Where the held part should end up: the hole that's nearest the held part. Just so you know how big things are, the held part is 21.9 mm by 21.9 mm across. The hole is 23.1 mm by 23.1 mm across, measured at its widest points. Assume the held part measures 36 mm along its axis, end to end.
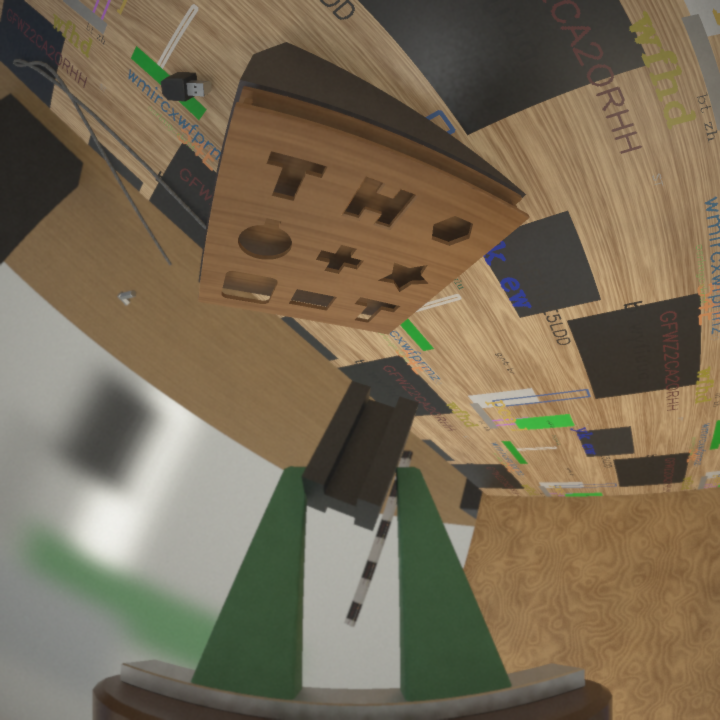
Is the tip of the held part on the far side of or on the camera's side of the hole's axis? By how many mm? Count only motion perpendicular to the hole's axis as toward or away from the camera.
far side, 6.0 mm

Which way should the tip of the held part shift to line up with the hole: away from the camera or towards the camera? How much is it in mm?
towards, 6.0 mm

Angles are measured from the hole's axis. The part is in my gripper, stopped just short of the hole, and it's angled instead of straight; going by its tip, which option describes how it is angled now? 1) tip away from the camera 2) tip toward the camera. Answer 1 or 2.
1

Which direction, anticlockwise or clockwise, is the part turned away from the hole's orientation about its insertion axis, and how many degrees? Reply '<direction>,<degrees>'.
anticlockwise,26

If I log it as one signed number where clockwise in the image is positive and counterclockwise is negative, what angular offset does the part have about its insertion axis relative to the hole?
-26°

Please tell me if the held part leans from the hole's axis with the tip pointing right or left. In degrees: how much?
right, 21 degrees

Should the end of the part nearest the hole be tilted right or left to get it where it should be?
left

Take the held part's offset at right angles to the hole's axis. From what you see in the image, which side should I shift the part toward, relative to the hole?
The right

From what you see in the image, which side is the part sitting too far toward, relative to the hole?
The left

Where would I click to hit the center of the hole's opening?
(379, 205)

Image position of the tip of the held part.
(381, 412)

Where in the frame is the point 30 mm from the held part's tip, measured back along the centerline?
(347, 489)

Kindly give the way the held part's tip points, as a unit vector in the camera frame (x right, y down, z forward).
[0.36, -0.66, 0.66]

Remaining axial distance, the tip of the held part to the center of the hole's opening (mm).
86.7 mm

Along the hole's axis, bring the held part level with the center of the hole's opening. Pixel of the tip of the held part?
(369, 215)

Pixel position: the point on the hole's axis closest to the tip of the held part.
(395, 406)

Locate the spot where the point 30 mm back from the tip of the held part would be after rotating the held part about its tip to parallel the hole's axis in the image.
(385, 503)

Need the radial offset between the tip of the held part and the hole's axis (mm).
7.6 mm
